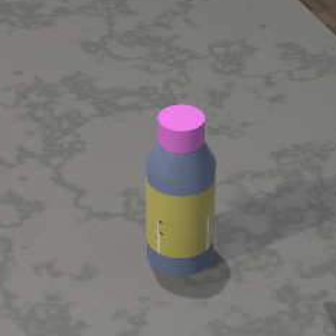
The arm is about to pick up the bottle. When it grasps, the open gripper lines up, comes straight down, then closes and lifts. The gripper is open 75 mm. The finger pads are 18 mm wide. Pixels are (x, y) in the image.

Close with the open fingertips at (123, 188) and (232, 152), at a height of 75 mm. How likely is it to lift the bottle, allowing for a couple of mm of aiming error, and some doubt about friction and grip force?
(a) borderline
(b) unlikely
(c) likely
c
